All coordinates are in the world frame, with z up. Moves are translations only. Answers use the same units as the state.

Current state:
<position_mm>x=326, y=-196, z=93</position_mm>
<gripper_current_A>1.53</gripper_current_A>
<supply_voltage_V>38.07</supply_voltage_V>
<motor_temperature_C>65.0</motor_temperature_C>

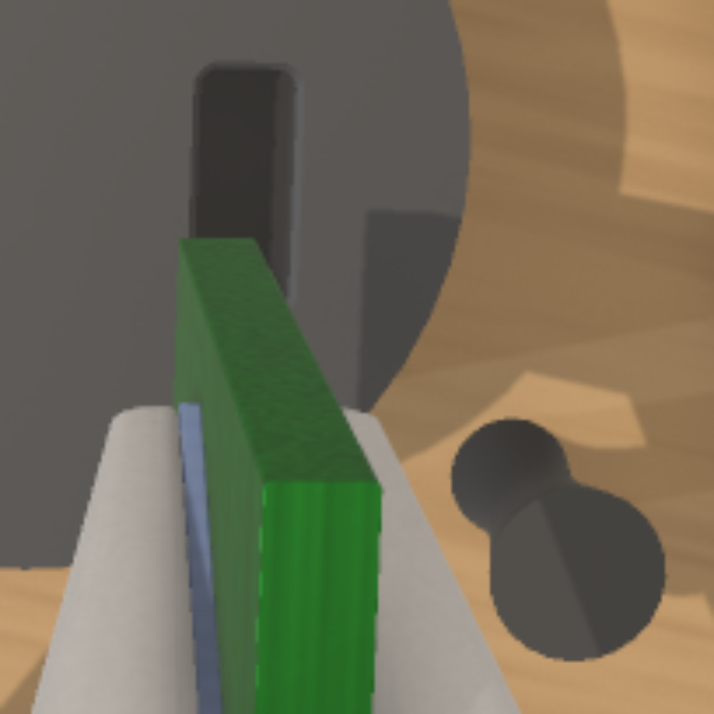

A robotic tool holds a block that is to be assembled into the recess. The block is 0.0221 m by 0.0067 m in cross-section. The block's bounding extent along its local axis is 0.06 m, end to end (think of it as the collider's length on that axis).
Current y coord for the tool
-196
